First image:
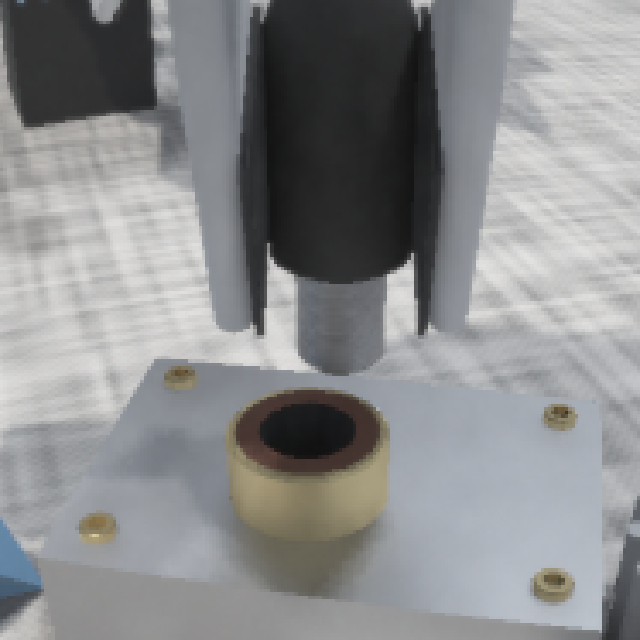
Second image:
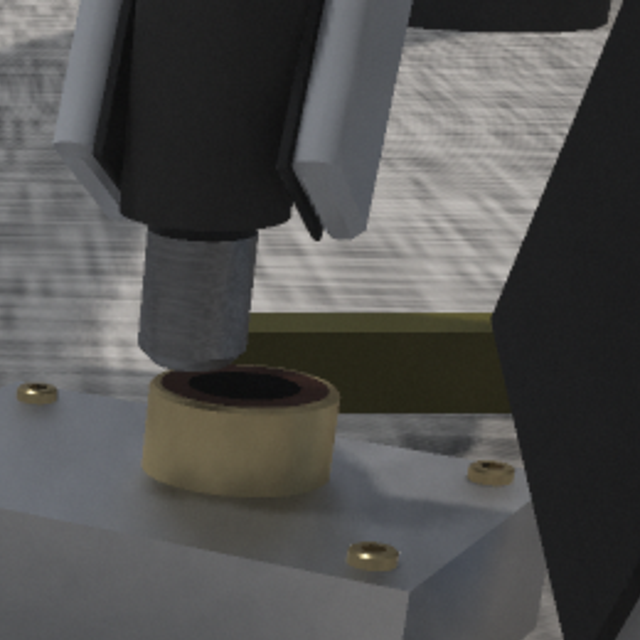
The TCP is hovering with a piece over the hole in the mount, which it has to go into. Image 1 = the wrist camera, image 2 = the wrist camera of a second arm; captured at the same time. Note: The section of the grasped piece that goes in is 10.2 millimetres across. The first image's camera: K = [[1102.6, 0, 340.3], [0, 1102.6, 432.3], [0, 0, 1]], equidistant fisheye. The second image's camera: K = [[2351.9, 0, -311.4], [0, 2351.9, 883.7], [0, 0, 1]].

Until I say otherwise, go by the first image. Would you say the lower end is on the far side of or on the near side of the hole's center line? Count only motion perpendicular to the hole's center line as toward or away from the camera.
Far side
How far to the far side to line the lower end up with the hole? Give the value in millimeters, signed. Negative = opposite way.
-8.5
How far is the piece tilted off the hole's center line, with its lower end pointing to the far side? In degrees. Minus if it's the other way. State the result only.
-1.4
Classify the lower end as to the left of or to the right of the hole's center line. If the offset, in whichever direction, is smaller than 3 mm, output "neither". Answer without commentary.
Right
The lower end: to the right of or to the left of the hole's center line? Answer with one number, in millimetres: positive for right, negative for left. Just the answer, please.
3.8
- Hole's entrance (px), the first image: [307, 430]
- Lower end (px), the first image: [340, 360]
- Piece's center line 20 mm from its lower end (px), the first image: [340, 200]
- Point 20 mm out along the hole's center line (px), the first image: [304, 270]
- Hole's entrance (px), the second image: [244, 385]
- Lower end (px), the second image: [190, 361]
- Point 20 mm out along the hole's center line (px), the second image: [267, 177]
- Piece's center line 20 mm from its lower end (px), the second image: [211, 146]
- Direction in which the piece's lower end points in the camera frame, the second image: [0.00, 0.88, 0.47]
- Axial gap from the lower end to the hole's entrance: 3.9 mm
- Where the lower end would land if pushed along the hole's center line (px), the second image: [185, 401]
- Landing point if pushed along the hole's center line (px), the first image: [340, 388]
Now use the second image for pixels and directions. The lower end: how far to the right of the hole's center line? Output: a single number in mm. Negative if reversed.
-5.4
